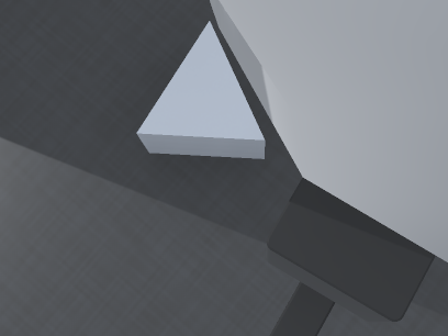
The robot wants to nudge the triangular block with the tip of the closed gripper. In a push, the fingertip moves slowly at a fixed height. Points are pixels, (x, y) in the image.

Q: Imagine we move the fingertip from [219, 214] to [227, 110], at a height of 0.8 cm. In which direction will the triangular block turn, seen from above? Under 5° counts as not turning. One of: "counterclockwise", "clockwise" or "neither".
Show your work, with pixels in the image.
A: In the image, it goes mostly up.
The center of mass is at [206, 109]. Projected to the push's height, it's at [208, 114].
The push's line passes right of the center of mass.
Pushing up, right of the center of mass, turns it counterclockwise.
Answer: counterclockwise
